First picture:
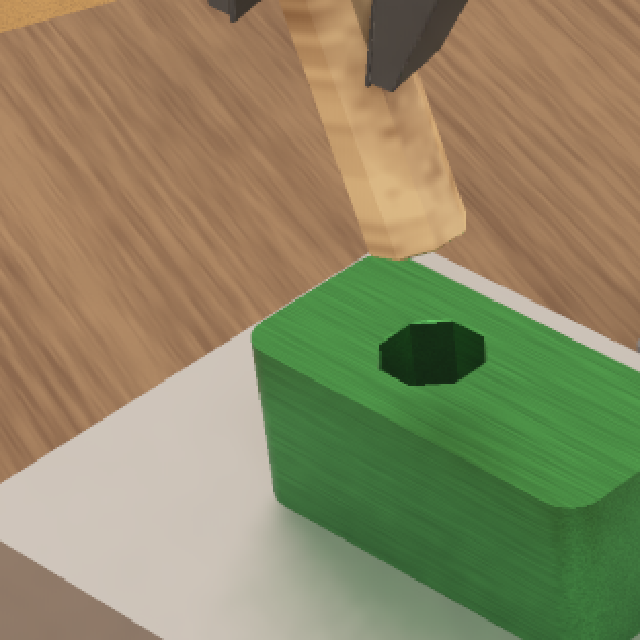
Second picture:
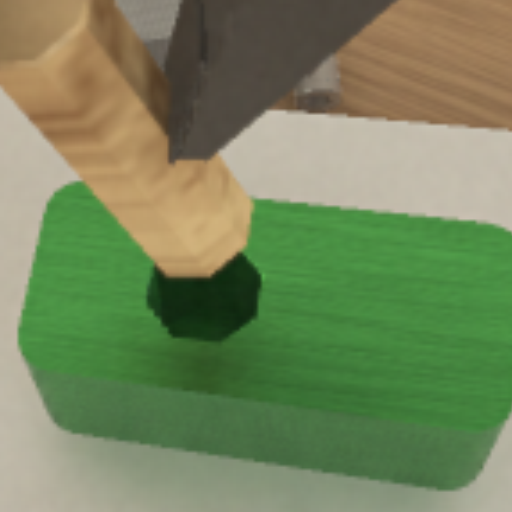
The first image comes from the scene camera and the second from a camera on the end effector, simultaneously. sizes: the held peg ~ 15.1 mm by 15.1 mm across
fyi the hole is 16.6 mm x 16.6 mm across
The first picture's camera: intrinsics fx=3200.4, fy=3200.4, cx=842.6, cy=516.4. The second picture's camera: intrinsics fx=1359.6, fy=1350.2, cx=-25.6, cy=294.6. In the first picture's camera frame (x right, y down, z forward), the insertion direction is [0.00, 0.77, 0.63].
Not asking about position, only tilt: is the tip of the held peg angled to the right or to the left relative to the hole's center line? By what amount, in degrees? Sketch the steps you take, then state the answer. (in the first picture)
Tip at (419, 237)
30 mm back along its center line: (357, 59)
If it were straight, that would be at (402, 68)
The difference has a component of 44.4 px to the left
At about 6.83 px/mm, that's 44.4 / 6.83 = 6.5 mm
Its rear end leans asin(6.5 / 30) = 13° that way, so its tip points to the right
Answer: right, 13°
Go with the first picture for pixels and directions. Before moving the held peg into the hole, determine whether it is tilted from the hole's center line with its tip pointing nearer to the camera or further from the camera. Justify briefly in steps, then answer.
If it were straight, the held peg would be seen about 56° from end-on
It's seen about 68° from end-on
Its rear end leans 68 - 56 = 12° further from the camera, so its tip points nearer to the camera
Answer: nearer
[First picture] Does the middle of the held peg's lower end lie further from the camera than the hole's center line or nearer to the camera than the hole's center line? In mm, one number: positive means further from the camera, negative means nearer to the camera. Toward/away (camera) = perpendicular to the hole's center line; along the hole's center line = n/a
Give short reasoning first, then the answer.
The first picture: tip at (419, 237), hole at (432, 351)
The second picture: tip at (197, 226), hole at (204, 288)
Let g be the gap along the axis, d the offset away from the first picture's camera, and s the offset to the right in the first picture
s ≈ -0.2 mm
In the first picture it looks 17.6 mm out along the axis: 0.81 g + 0.59 d = 17.6
In the second picture it looks 0.0 mm across the axis (right is positive): -0.55 d + 0.83 s = 0.0
Solving: g = 21.9 mm, d = -0.3 mm
Answer: -0.3
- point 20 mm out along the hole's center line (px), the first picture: (421, 246)
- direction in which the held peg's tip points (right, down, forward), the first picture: [0.24, 0.84, 0.49]
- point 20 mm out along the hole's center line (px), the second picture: (198, 231)
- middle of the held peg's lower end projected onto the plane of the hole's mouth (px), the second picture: (204, 290)
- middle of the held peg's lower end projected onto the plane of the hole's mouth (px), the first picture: (431, 352)
